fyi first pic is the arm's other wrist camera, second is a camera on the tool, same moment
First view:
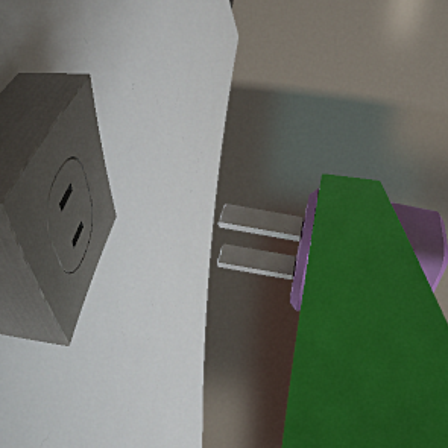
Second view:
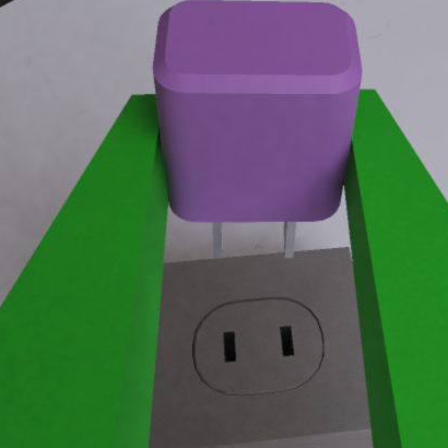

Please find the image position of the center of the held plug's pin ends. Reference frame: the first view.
(220,235)

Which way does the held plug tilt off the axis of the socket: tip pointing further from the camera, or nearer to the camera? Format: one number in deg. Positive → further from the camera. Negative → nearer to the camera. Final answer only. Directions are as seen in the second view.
+3

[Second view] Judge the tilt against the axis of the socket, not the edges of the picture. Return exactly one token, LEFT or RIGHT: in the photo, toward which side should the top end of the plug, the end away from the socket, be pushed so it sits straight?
LEFT

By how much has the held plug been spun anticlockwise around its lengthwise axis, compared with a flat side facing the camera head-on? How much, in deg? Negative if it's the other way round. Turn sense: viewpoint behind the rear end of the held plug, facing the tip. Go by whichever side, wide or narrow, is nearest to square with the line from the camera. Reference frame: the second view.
+2

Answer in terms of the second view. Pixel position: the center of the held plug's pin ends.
(253,244)

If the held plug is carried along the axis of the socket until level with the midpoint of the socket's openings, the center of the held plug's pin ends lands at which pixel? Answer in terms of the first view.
(70,220)

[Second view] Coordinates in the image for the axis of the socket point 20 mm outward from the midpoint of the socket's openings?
(255,293)

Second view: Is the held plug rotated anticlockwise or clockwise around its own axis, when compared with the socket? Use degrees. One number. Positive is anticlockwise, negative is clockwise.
-4

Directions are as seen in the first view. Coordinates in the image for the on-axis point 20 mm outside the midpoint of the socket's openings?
(147,223)

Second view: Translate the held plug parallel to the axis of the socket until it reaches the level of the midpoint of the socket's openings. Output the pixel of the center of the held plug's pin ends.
(258,349)

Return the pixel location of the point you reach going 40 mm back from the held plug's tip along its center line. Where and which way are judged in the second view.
(257,88)

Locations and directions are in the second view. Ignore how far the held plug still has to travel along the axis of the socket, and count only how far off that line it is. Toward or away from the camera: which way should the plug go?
Away from the camera

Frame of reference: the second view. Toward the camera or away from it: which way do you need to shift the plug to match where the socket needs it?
Away

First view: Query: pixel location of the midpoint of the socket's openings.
(71,216)

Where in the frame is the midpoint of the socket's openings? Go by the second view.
(258,343)
